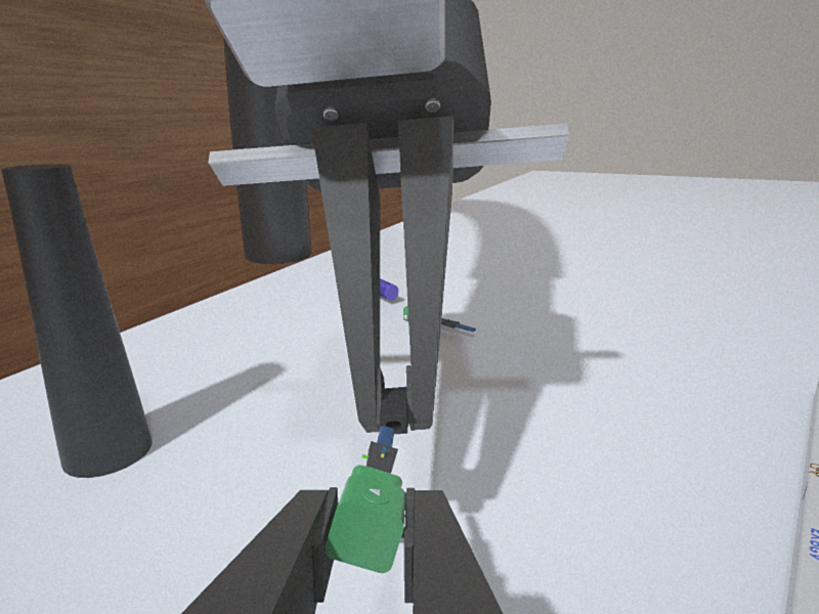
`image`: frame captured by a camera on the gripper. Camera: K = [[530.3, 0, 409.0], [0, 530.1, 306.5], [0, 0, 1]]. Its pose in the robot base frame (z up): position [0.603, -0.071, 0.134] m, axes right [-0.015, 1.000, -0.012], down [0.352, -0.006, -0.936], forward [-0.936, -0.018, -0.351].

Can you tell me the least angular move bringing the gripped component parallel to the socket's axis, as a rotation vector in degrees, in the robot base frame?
[0, 5, 1]
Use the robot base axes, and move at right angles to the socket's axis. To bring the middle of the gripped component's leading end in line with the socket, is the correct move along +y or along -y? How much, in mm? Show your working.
Move right ≈ 1.4 mm, along [0.02, 0.99, -0.13]
Move to the far side ≈ 0.0 mm, along [0.17, -0.13, -0.98]
y: 1.4 × 0.99 + 0.0 × -0.13 = 1.4 mm
Final answer: 1.4 mm +y
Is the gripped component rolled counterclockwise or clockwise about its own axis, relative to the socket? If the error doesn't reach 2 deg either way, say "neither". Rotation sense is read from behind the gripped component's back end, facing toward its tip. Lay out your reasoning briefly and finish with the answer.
Across its tip, its midline runs from (380, 428) to (394, 433)
Matched to the socket, that would run from (379, 431) to (394, 430)
So it's rolled about 21° clockwise
Final answer: Clockwise
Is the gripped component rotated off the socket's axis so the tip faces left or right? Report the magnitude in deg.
1 deg right
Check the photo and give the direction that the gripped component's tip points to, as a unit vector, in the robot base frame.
[-0.96, 0.01, -0.27]
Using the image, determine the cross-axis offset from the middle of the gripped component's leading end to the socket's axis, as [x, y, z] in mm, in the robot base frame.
[0.0, 1.4, -0.2]
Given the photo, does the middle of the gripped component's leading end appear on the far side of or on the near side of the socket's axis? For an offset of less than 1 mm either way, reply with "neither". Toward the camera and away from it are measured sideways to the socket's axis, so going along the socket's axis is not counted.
neither
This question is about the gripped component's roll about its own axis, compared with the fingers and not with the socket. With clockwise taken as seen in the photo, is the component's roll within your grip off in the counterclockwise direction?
No
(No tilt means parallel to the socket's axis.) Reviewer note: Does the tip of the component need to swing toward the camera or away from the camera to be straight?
The tip needs to swing 5° toward the camera.
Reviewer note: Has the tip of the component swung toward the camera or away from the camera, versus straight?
The tip has swung 5° away from the camera.
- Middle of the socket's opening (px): (393, 425)
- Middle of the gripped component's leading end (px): (387, 430)
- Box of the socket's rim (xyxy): [385, 420, 401, 430]
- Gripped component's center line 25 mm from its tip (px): (379, 469)
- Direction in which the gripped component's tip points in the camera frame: [0.03, -0.09, 1.00]
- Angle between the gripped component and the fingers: 5 deg
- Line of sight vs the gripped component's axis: 19 deg
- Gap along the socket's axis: 3.8 mm
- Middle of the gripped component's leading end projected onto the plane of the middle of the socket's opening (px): (388, 424)
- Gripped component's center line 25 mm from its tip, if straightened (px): (380, 480)
